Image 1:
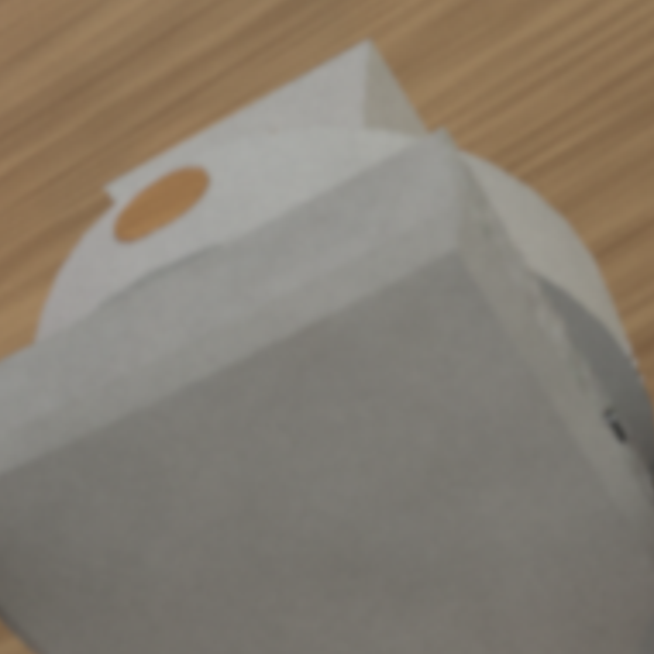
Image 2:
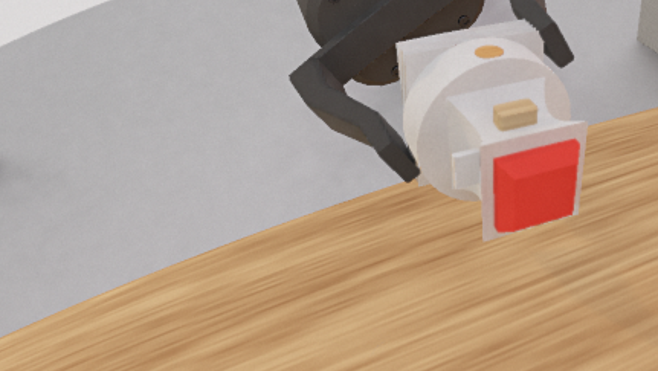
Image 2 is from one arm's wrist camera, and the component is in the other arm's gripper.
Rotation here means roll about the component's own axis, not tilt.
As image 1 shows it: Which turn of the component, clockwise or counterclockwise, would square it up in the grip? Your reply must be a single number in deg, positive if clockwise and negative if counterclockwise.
29.2
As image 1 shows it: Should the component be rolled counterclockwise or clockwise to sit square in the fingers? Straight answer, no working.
Clockwise
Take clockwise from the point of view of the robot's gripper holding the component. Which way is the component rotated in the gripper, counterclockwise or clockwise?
Counterclockwise
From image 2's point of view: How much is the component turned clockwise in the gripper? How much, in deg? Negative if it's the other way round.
29.2
